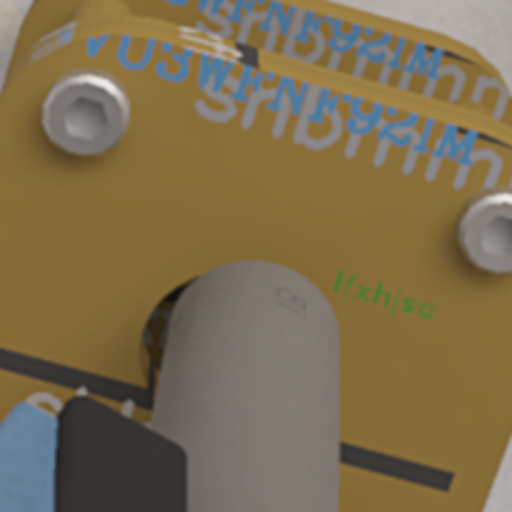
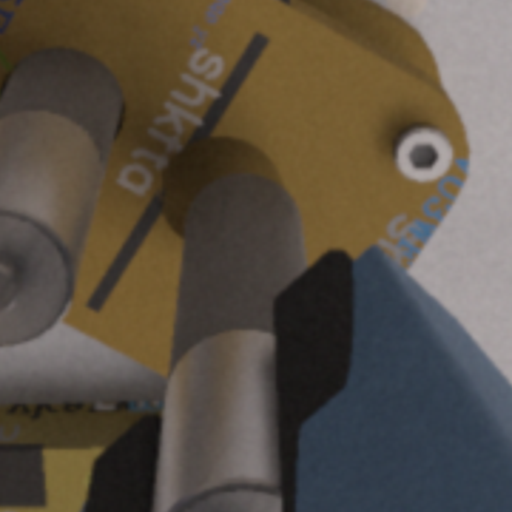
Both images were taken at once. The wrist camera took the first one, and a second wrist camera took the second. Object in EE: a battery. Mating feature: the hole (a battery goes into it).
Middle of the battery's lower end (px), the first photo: (254,335)
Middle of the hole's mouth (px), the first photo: (229,354)
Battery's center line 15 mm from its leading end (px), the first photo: (239,478)
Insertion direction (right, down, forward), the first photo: [0.01, -0.21, 0.98]
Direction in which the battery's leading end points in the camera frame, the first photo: [0.09, -0.23, 0.97]
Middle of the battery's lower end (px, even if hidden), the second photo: (243,227)
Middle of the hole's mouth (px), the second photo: (220,194)
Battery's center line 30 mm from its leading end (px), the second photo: (244,420)
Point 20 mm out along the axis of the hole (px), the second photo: (216,319)
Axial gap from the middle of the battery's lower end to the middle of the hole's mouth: 2.2 mm
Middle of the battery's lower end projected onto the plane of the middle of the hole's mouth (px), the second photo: (243,215)
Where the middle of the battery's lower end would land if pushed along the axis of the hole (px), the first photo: (253,317)

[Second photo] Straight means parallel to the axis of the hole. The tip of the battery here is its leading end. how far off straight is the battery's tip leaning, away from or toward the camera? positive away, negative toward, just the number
+5°

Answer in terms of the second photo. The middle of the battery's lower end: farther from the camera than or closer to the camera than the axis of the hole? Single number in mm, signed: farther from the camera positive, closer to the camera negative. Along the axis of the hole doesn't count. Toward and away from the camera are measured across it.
2.0

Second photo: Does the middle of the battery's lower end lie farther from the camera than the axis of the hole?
Yes

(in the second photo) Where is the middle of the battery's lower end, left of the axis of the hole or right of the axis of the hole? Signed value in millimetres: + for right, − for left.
2.1

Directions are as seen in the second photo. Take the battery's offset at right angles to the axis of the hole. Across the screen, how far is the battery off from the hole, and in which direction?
2.1 mm to the right
